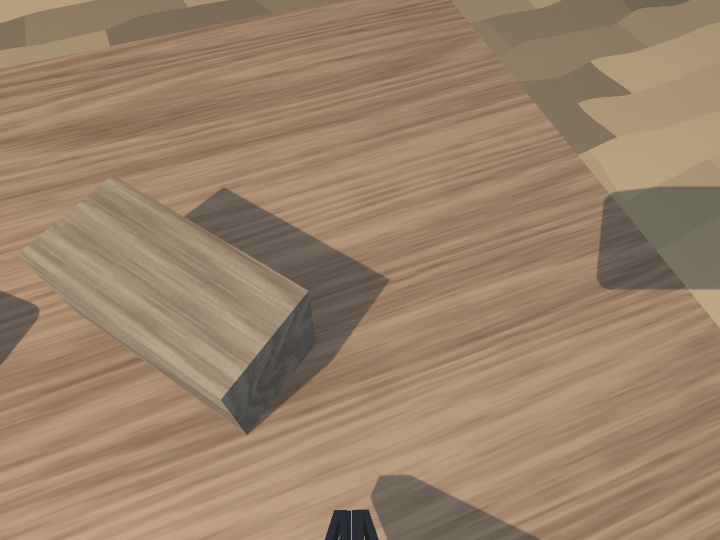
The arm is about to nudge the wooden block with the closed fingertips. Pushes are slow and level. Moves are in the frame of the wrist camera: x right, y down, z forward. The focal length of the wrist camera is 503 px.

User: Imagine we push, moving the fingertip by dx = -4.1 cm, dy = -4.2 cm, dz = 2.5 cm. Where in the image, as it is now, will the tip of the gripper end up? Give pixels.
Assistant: [204, 325]

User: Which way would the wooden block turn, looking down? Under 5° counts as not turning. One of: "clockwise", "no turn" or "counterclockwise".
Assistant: no turn

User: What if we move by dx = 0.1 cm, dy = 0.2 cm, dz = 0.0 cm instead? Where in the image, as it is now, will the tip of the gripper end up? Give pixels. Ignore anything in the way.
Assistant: [354, 525]
